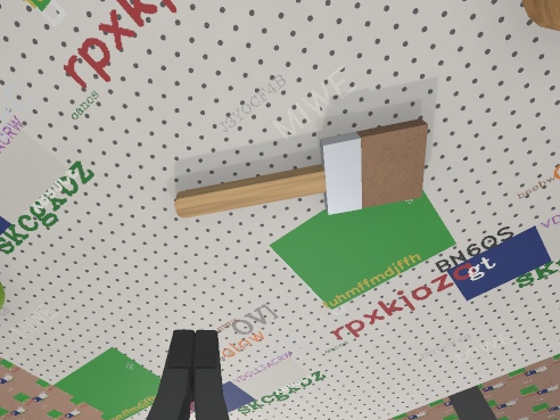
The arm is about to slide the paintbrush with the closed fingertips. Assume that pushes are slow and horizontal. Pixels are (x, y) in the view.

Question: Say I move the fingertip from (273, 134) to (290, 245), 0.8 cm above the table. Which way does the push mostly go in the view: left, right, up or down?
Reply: down

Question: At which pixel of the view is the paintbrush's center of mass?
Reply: (325, 177)

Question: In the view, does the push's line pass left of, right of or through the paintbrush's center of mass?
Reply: Left of it

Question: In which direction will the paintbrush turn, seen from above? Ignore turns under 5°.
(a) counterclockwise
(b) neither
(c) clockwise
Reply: a
